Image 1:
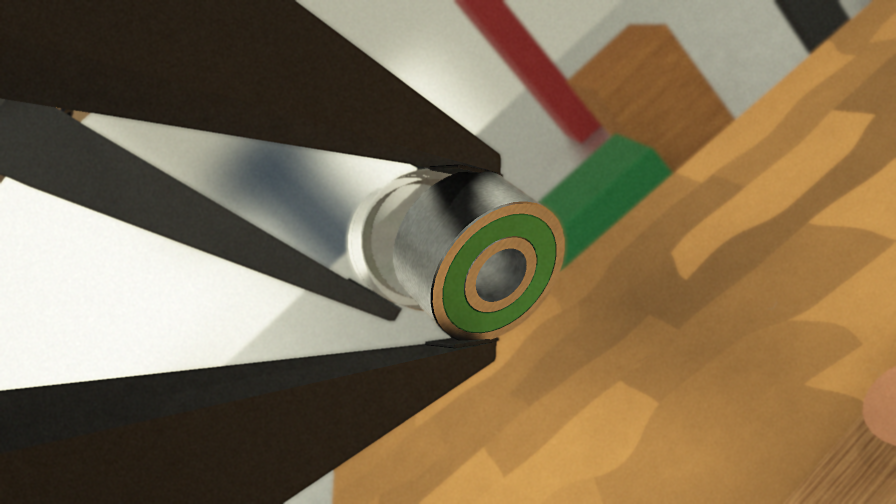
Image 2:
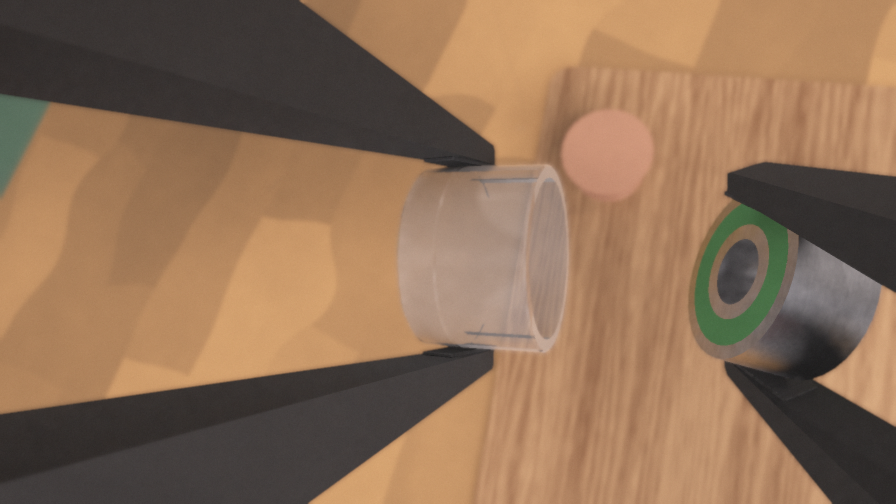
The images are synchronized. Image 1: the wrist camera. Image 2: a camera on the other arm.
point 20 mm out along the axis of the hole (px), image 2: [659, 260]
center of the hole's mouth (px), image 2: [550, 258]

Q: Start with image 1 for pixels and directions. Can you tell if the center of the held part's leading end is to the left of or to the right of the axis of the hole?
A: left
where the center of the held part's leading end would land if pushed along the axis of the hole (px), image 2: [547, 266]
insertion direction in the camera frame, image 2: [-0.93, -0.02, 0.36]

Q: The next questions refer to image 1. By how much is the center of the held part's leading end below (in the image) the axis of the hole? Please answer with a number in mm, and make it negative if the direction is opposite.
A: 0.2
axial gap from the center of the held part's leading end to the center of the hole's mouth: 32.8 mm
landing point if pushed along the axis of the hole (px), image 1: [421, 241]

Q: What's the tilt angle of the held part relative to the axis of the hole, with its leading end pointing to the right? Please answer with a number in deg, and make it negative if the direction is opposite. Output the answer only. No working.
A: -17

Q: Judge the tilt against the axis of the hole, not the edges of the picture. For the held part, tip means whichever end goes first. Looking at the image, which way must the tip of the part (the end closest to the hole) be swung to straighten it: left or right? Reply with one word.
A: right

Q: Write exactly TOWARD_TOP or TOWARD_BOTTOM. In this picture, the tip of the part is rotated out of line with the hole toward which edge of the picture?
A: TOWARD_TOP

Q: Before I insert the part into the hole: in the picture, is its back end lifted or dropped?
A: Dropped
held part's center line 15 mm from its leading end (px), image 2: [813, 294]
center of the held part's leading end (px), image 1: [459, 238]
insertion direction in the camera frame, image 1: [-0.27, 0.00, 0.96]
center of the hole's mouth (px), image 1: [432, 240]
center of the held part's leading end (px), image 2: [737, 271]
